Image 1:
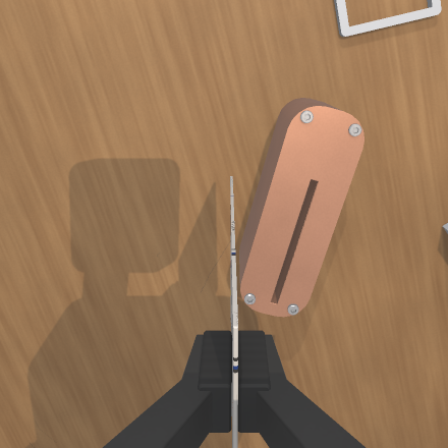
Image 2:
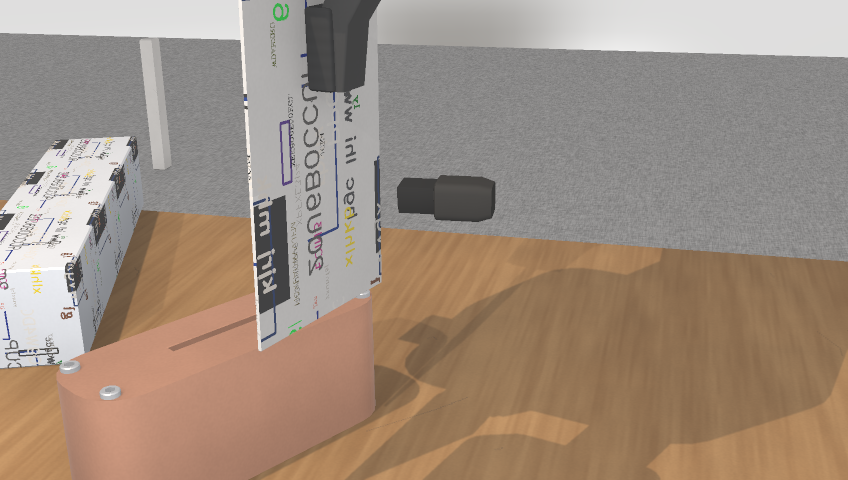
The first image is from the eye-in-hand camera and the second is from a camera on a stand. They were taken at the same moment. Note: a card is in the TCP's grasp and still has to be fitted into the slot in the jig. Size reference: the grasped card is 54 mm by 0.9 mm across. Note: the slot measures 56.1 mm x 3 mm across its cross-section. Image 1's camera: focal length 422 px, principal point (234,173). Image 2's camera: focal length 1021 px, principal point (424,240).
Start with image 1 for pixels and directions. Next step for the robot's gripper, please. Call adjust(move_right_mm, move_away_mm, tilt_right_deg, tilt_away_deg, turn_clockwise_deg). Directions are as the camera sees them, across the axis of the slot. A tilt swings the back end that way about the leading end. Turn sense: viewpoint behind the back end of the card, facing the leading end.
adjust(24.1, 8.4, 0, -3, 15)
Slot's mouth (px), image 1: (293,244)
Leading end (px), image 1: (231,242)
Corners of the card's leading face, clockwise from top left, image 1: (230,179), (232,179), (232,299), (230,299)
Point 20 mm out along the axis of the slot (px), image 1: (300,267)
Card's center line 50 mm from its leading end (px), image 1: (233,325)
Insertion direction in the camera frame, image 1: [0.00, -0.26, 0.97]
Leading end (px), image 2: (325,314)
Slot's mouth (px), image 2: (259,315)
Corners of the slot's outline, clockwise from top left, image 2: (167,347), (333,284), (339,287), (173,350)
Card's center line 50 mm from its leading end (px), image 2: (318,120)
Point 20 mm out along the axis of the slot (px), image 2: (254,246)
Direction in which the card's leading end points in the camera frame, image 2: [0.00, 0.95, 0.30]
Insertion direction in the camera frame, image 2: [0.01, 0.94, 0.34]
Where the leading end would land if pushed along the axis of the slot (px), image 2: (326,340)
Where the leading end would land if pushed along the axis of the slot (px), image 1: (231,234)

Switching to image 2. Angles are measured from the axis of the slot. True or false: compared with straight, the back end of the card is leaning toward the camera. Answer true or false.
false

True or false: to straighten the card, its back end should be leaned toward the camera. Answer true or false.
true
